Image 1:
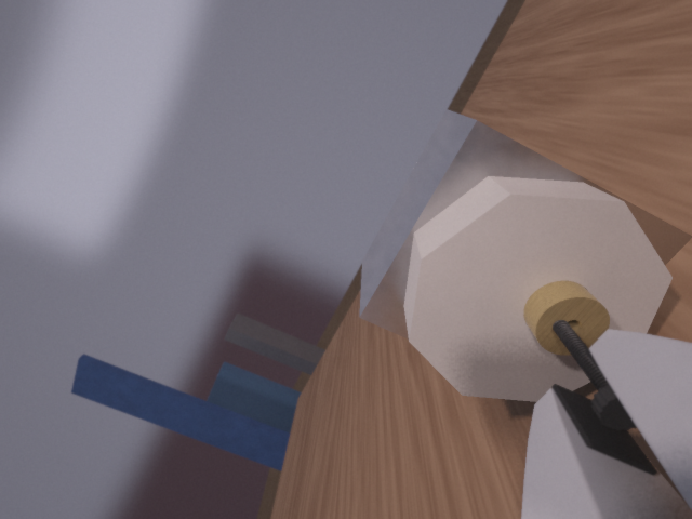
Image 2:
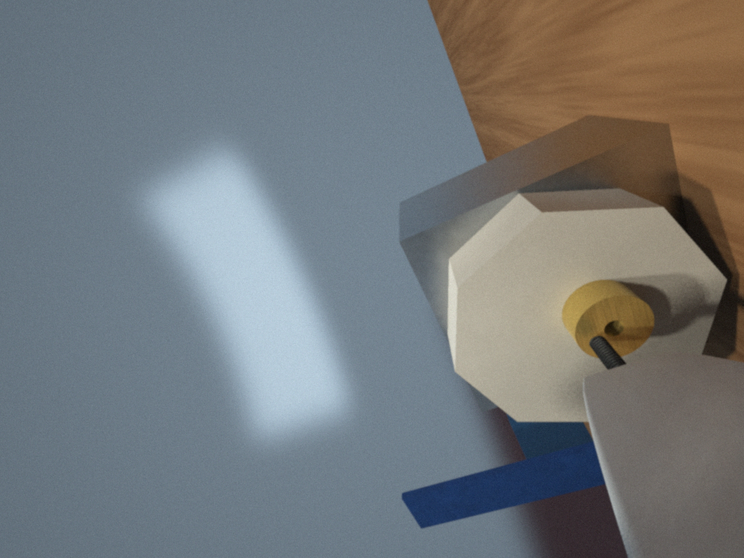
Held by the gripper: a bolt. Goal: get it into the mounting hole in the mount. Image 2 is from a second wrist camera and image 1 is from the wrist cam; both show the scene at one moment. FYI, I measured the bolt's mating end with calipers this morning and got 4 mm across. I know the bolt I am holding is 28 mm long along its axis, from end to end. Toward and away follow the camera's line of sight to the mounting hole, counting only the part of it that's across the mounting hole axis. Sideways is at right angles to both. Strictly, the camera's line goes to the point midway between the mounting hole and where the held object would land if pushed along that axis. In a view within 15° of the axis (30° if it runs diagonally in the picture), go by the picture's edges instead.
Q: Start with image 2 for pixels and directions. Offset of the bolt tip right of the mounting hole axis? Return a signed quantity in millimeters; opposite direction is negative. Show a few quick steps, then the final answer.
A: Leading end at [597, 342], mounting hole at [614, 328]
Gap along the axis ≈ 2.6 mm
Pushed straight in, it lands at [592, 336]
Its miss has a component of 21.6 px left
Scale that way ≈ 4.31 px/mm
Offset = 21.6 / 4.31 = 5.0 mm
Answer: -5.0
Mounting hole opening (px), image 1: [572, 327]
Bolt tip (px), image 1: [559, 325]
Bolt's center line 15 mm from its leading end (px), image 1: [590, 365]
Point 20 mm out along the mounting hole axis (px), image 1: [616, 381]
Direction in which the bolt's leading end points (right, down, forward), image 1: [0.07, -0.42, 0.90]
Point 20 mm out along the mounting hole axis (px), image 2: [662, 381]
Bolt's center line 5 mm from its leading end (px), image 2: [606, 354]
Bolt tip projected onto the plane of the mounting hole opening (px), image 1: [555, 320]
